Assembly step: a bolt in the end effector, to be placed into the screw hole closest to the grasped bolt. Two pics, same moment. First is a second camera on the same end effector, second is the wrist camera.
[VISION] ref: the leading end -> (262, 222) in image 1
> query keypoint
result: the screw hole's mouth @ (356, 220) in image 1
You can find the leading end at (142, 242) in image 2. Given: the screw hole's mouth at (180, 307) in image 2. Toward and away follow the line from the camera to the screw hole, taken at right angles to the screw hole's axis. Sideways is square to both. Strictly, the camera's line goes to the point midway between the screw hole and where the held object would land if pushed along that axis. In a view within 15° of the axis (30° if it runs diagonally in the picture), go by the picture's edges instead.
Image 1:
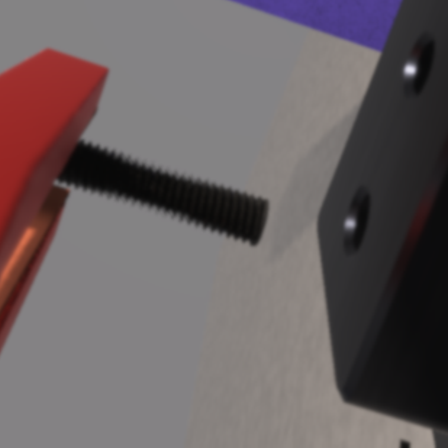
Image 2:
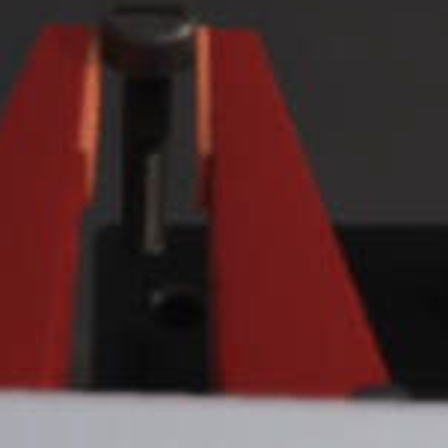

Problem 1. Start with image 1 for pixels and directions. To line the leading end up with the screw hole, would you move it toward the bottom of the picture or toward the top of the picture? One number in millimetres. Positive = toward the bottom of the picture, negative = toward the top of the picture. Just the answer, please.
-3.6
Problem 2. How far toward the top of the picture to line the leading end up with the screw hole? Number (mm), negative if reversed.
3.6
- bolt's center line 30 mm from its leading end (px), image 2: (147, 58)
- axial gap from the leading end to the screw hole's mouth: 10.7 mm
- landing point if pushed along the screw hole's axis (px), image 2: (141, 297)
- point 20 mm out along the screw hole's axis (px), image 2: (186, 200)
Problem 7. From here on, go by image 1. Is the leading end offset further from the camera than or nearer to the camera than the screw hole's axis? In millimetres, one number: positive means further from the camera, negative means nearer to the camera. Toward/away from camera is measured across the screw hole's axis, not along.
4.4
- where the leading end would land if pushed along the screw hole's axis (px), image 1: (339, 247)
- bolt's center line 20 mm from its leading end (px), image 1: (113, 174)
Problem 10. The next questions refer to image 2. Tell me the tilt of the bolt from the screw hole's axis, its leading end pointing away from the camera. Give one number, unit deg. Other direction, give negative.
0
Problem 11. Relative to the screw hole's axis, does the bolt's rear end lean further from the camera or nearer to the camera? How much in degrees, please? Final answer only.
0 degrees
